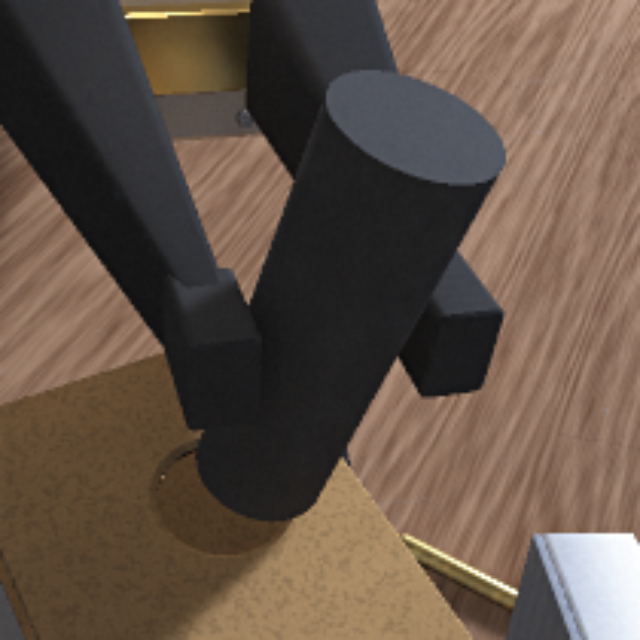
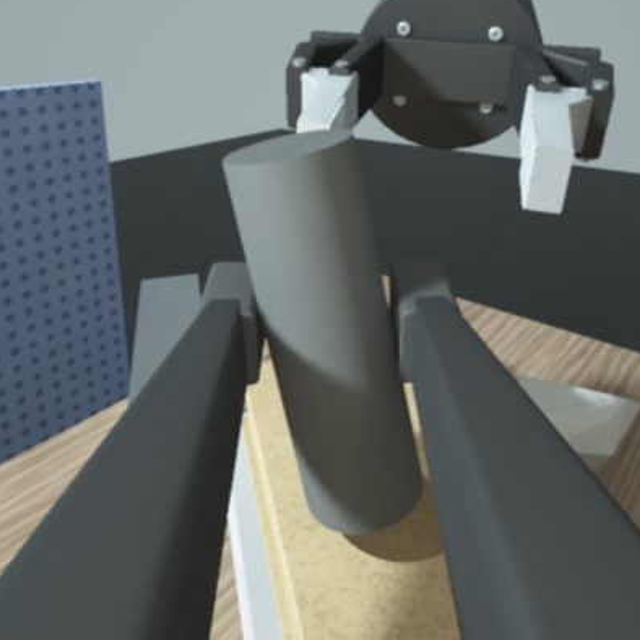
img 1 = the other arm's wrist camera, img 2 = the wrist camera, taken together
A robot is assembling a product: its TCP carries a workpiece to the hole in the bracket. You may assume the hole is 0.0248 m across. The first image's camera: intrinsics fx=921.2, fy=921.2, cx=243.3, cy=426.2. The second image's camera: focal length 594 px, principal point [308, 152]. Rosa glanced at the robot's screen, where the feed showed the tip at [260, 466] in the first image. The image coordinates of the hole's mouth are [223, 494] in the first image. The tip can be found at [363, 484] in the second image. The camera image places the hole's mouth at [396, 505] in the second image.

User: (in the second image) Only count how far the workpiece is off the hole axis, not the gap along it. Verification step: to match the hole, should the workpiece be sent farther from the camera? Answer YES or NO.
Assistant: YES

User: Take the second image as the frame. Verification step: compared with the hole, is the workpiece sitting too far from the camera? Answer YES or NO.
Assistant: NO

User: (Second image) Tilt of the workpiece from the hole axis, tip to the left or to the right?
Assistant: right

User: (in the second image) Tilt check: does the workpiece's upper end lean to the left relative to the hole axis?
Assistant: yes

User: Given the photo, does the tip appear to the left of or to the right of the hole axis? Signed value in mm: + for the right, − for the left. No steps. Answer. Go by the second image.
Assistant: -7

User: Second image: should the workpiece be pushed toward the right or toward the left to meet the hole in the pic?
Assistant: toward the right

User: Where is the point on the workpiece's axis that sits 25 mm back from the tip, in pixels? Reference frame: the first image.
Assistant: [302, 374]

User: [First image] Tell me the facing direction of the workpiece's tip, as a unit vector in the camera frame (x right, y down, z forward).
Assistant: [-0.26, 0.63, 0.73]

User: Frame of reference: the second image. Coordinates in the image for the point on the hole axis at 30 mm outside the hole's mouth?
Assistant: [397, 374]

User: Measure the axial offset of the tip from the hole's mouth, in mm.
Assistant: 6

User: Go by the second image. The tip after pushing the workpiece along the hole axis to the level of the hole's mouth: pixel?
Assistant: [364, 508]

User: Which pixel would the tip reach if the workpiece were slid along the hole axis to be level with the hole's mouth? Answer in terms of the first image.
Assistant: [257, 484]
